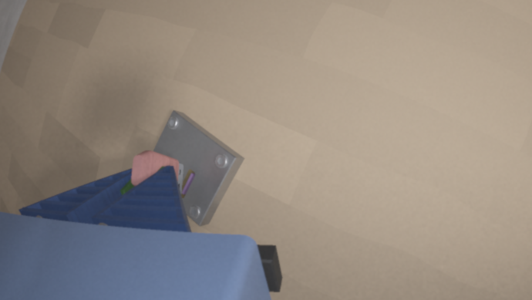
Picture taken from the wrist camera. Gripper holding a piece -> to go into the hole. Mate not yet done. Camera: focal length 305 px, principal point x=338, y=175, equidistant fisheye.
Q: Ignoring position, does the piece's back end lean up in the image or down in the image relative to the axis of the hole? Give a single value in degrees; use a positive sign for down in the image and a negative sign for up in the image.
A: -8
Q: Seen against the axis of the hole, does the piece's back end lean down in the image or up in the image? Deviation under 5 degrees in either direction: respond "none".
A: up
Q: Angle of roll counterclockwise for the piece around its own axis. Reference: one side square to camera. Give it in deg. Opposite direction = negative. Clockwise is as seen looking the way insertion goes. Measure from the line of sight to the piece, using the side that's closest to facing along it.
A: 10
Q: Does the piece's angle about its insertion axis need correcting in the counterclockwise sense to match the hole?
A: No.
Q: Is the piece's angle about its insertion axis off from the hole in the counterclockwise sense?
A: Yes.
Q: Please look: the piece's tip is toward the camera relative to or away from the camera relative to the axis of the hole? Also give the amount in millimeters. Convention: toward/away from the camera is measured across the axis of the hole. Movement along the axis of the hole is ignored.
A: 1.2 mm toward
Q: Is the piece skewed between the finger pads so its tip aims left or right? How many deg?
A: 3 degrees right
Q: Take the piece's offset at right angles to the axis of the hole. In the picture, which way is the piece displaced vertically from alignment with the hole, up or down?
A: Up
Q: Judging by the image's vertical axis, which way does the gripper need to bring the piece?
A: Down
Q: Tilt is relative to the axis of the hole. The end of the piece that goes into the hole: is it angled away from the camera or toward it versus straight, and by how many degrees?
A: Away from the camera, 5°
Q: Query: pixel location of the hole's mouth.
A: x=186, y=183
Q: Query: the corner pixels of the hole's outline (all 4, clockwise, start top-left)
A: x=189, y=168, x=196, y=173, x=183, y=199, x=177, y=193
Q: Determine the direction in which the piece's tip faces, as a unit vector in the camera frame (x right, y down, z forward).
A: [0.07, 0.13, 0.99]
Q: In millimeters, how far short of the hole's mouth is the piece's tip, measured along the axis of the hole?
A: 7.7 mm
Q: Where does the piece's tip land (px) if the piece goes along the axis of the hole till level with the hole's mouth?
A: x=187, y=179
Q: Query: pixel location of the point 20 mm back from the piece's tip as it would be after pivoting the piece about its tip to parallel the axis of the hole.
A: x=152, y=180
